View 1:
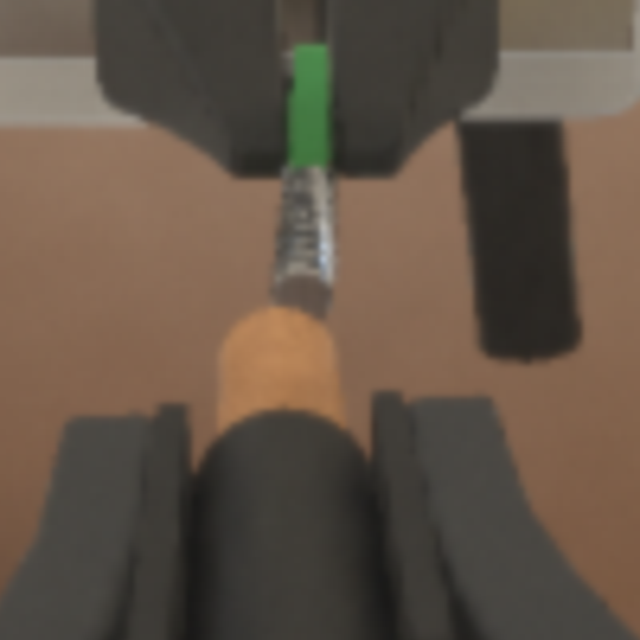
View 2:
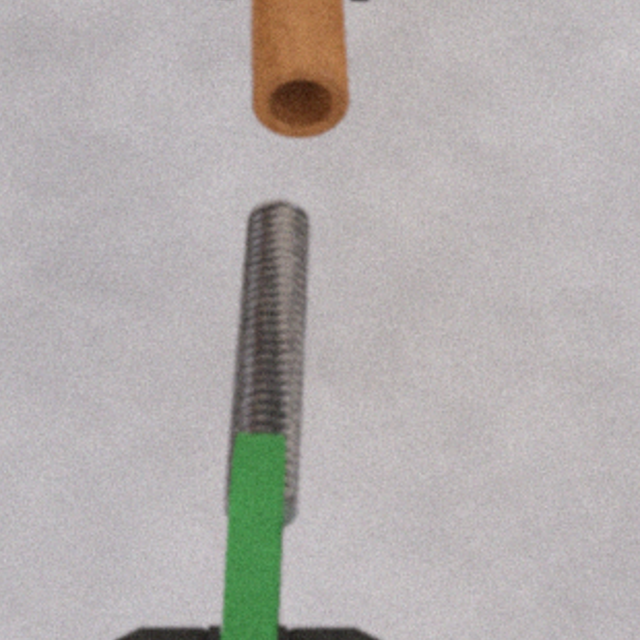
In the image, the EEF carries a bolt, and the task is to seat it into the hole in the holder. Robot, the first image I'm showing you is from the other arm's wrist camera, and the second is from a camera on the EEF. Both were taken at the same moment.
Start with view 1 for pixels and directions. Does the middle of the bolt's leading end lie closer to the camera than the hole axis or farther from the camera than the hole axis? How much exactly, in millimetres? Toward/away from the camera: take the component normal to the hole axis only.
farther, 0.2 mm
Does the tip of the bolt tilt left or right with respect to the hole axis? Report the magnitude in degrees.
left, 4°
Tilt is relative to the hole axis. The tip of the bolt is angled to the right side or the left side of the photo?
It is angled to the left side.
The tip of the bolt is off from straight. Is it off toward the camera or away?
away
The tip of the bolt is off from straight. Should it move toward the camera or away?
toward
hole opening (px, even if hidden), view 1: (278, 360)
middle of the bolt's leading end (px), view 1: (301, 298)
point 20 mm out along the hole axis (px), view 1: (274, 281)
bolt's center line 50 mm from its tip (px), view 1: (313, 129)
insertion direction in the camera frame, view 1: [0.08, 0.32, -0.95]
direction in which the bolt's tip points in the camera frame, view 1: [0.02, 0.38, -0.92]
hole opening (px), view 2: (300, 105)
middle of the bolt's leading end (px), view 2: (278, 221)
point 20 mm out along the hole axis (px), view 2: (306, 258)
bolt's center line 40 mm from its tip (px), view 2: (255, 588)
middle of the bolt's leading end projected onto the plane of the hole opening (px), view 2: (276, 106)
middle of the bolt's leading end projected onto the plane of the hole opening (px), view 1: (307, 360)
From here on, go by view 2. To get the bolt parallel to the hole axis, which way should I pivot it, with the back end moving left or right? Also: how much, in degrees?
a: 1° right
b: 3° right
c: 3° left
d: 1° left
b
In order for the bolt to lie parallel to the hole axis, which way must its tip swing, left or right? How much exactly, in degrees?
left, 3°
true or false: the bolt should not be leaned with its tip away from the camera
true
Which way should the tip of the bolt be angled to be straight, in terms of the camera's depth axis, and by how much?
Toward the camera, 4°
